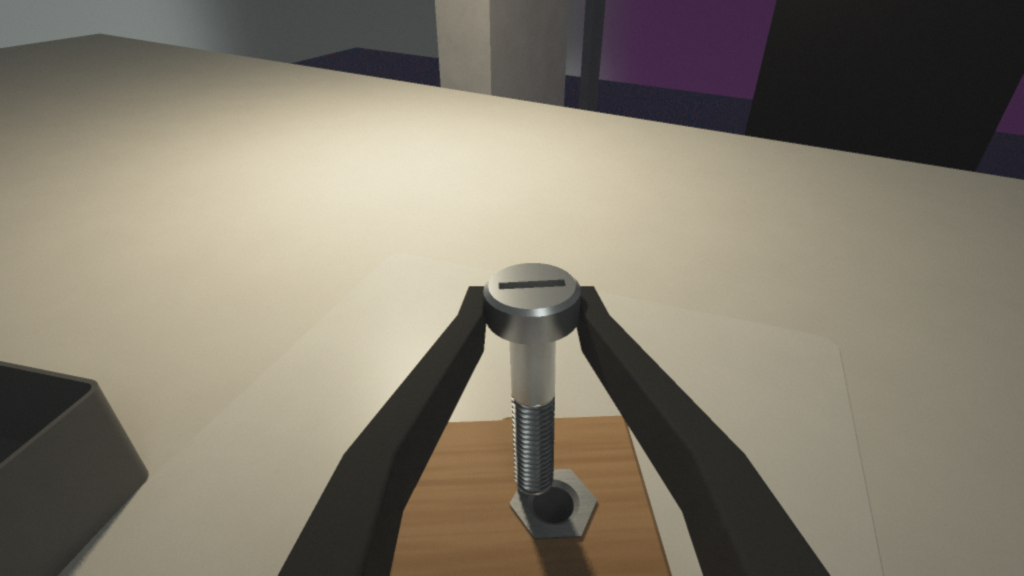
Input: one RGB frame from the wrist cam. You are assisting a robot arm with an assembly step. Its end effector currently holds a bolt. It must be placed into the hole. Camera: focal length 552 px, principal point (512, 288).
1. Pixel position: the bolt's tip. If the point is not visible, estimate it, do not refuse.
(534, 480)
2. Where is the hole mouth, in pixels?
(553, 501)
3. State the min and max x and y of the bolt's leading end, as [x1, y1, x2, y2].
[516, 465, 552, 495]
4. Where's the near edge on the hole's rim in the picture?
(552, 520)
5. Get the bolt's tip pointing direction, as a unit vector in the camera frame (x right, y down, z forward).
[0.03, 0.84, 0.53]
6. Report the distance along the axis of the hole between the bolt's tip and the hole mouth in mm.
2 mm
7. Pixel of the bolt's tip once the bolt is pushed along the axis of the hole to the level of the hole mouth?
(534, 482)
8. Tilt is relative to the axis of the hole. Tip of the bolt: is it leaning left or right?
Right.
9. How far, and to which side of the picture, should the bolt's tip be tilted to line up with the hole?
2° to the left
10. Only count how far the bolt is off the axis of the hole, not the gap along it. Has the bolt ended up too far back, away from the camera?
Yes
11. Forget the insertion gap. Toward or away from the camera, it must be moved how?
Toward the camera
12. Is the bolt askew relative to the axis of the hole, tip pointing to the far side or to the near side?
near side
